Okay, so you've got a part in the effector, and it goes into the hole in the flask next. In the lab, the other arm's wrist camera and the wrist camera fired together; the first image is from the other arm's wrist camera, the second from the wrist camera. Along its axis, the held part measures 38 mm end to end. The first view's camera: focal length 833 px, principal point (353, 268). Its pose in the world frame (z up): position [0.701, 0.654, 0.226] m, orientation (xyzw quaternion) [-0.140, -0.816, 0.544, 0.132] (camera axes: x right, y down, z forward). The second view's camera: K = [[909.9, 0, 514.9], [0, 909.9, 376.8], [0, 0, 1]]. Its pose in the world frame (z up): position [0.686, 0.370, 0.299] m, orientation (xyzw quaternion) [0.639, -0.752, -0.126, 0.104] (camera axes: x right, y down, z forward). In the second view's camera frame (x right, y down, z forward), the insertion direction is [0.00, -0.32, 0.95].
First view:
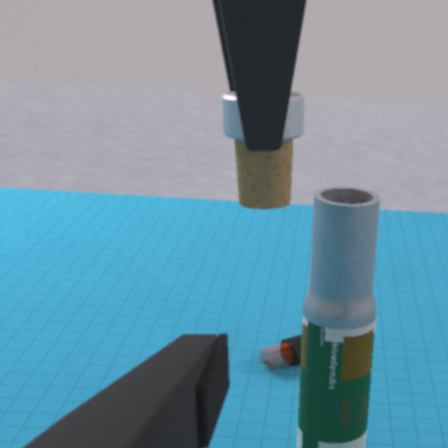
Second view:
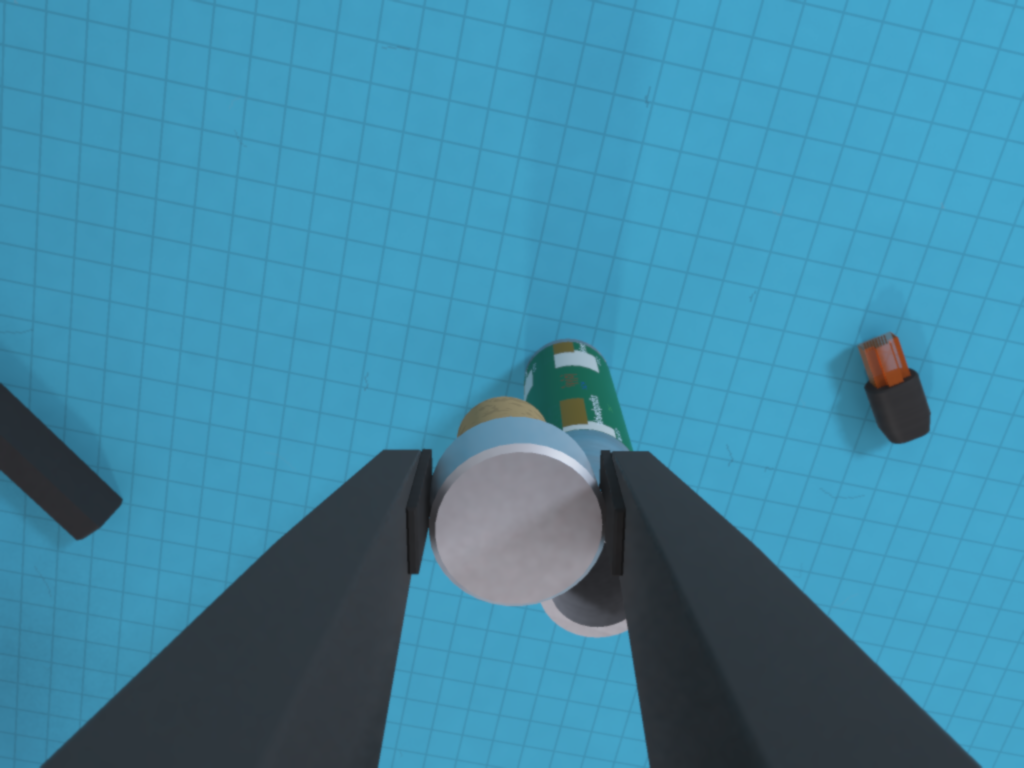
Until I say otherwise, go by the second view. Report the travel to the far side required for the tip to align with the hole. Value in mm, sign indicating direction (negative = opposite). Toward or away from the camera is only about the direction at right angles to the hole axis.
35.7
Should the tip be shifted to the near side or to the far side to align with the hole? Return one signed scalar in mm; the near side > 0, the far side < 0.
-35.7
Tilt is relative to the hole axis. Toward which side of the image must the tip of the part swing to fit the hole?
Right
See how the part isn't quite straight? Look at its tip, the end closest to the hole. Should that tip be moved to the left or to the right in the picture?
Right
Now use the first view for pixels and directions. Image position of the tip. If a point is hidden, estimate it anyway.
(264, 203)
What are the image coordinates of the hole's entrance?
(347, 195)
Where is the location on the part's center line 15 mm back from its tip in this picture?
(264, 161)
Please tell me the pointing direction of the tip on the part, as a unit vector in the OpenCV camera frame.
[-0.02, 0.95, 0.30]
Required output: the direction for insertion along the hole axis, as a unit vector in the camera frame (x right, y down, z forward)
[-0.06, 0.93, 0.37]
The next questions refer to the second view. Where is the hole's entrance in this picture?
(598, 585)
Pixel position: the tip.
(503, 440)
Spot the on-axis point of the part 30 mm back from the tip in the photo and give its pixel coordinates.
(515, 507)
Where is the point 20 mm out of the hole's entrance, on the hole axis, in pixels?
(607, 642)
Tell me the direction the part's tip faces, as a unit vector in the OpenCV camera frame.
[-0.08, -0.29, 0.95]
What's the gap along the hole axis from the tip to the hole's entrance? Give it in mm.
3.6 mm
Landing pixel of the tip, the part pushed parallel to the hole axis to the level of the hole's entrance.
(503, 433)
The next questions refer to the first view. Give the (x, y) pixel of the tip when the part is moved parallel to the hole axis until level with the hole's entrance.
(264, 212)
